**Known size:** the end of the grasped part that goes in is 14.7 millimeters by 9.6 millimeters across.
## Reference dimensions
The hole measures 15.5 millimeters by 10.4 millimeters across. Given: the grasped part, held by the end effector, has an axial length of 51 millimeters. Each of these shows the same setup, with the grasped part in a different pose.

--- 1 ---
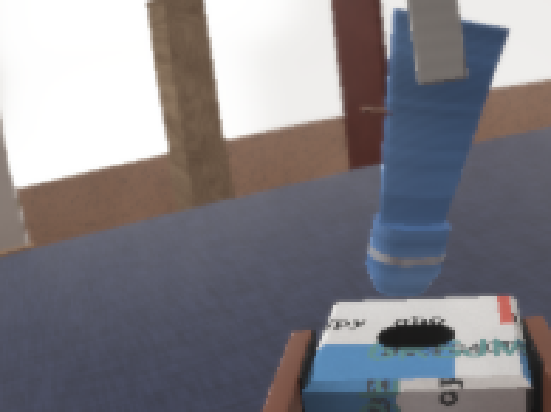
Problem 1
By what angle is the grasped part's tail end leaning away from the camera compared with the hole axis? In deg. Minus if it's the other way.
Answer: -2
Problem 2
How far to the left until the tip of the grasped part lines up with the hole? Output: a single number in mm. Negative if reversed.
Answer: -2.4
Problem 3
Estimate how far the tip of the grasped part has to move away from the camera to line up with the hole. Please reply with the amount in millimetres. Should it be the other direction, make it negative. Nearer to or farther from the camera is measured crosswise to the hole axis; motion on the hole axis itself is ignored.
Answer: -0.4
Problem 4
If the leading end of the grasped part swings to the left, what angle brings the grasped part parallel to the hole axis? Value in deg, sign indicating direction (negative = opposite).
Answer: -14
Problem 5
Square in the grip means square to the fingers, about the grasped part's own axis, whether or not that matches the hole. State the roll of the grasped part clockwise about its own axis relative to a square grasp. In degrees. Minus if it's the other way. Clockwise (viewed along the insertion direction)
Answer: -30
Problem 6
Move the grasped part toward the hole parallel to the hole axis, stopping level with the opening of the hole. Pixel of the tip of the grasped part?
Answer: [403, 335]
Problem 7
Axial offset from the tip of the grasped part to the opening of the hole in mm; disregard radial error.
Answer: 10.2 mm

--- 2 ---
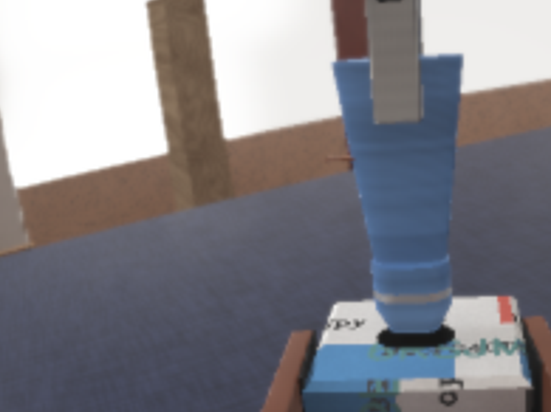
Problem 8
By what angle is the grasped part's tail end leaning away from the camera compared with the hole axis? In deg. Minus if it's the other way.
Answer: 0
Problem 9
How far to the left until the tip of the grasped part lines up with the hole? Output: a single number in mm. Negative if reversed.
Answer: 0.0
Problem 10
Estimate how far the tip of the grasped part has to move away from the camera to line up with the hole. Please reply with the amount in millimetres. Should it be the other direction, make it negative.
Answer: 0.0
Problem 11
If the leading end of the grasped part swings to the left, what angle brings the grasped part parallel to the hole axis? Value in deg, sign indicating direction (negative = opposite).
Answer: 0
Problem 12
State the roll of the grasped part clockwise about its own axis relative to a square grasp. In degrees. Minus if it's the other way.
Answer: 0
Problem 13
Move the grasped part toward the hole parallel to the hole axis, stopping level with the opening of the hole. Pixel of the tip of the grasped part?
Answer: [415, 335]
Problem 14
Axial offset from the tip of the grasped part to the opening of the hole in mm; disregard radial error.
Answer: 2.2 mm

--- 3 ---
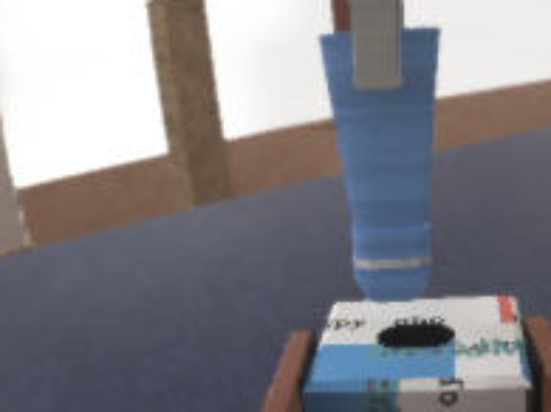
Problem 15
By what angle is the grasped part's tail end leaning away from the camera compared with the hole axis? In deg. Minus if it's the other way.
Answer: 9
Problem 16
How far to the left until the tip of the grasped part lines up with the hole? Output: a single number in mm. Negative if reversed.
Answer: -3.6
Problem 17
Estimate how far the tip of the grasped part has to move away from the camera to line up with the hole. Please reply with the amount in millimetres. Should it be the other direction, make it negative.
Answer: -2.9
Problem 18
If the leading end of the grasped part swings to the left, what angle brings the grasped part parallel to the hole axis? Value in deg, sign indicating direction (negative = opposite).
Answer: -1
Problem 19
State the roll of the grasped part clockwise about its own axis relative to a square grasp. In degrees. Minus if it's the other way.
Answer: 0
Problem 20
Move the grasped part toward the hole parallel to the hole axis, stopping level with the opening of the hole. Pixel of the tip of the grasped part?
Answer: [397, 330]
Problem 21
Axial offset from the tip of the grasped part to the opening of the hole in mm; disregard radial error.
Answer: 7.1 mm

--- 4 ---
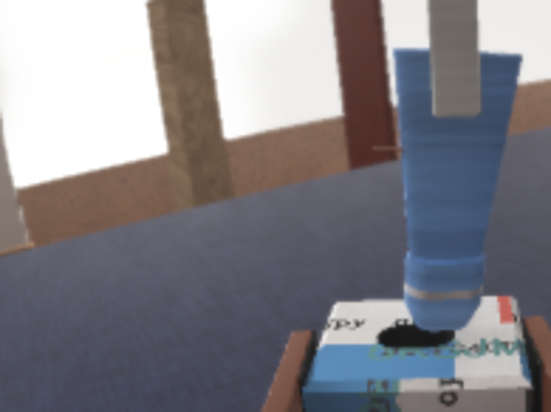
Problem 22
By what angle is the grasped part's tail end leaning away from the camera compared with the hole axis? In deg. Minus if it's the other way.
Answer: 1
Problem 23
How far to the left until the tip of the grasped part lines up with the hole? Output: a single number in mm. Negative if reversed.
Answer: 5.1
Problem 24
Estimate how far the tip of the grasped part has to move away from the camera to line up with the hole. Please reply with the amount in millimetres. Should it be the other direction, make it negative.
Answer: 1.6
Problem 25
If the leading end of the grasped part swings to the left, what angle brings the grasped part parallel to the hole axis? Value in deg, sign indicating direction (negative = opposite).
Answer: -6
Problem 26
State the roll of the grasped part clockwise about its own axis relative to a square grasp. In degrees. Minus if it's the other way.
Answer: -13
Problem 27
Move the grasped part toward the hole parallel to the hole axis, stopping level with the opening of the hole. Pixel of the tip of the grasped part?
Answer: [442, 337]
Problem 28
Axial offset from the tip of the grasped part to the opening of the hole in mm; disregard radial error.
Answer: 3.2 mm
